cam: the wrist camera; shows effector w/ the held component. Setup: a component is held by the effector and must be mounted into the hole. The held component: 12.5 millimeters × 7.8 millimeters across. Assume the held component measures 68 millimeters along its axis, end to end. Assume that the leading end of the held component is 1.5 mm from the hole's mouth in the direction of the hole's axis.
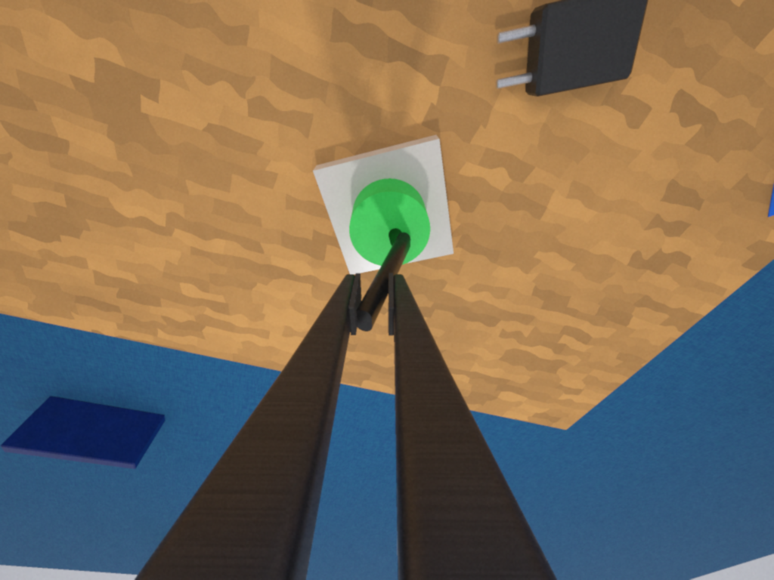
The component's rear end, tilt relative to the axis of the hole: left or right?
left
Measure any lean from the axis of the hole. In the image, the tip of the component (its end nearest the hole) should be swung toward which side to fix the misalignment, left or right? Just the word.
left
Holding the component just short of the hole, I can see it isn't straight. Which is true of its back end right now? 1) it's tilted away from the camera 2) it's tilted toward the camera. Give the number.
1
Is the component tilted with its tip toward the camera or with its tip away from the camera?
It's tilted 2° with its tip toward the camera.
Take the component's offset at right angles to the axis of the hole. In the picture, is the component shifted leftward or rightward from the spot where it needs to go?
It's shifted rightward.
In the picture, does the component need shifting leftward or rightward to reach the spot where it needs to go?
It needs shifting leftward.
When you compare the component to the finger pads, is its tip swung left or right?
right
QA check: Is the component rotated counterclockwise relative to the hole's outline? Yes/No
No
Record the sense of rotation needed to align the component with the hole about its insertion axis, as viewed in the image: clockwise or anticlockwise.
anticlockwise
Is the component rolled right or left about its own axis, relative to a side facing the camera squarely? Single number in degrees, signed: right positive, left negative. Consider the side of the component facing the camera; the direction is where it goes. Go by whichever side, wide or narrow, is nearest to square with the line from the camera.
-22
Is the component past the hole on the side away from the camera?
Yes
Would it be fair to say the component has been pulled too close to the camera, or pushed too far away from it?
pushed
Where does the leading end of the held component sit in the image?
[404, 241]
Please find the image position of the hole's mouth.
[396, 238]
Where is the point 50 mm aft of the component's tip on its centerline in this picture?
[377, 294]
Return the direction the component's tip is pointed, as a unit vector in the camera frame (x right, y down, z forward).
[0.29, -0.61, 0.74]
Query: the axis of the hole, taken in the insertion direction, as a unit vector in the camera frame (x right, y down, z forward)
[-0.01, -0.58, 0.81]
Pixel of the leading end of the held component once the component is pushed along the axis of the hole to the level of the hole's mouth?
[403, 240]
